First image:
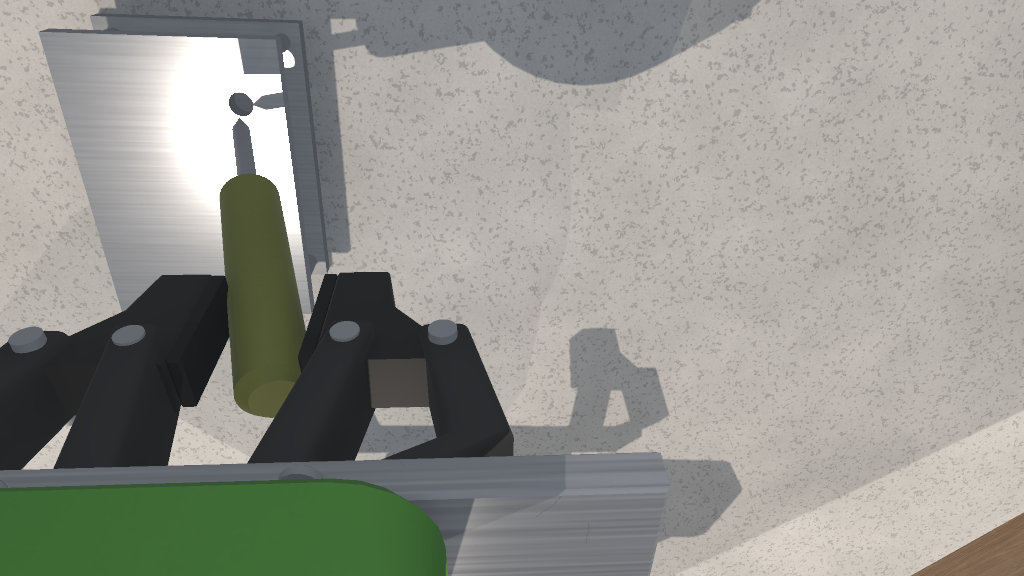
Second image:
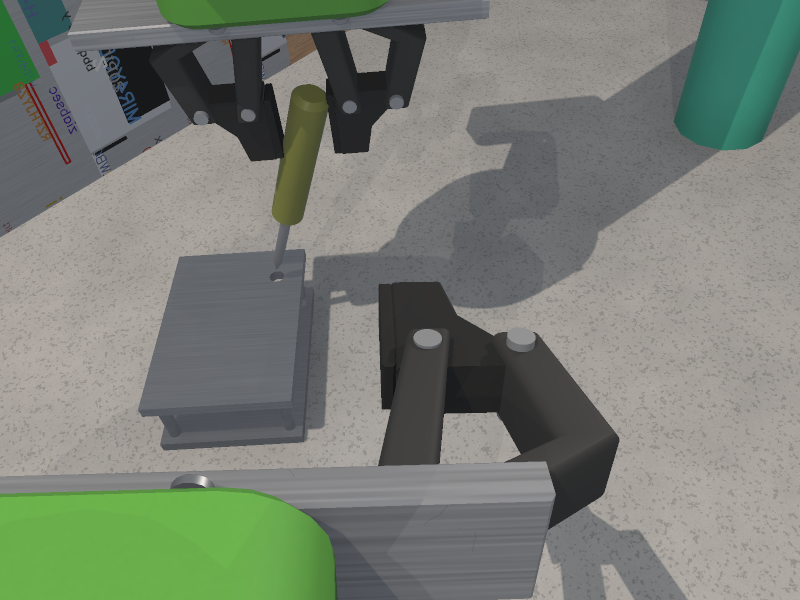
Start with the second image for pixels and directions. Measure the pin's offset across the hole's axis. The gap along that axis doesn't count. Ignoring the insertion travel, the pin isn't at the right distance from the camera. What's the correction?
Move it farther from the camera.
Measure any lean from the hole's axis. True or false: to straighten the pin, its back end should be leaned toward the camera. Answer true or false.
false
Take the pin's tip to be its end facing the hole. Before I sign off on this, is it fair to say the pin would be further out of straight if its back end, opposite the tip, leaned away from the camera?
No
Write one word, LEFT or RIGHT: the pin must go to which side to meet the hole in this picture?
LEFT
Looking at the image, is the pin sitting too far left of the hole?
No
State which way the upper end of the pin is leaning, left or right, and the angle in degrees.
Right, 14 degrees
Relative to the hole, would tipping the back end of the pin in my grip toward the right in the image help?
No
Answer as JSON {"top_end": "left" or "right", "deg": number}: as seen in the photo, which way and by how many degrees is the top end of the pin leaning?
{"top_end": "right", "deg": 14}
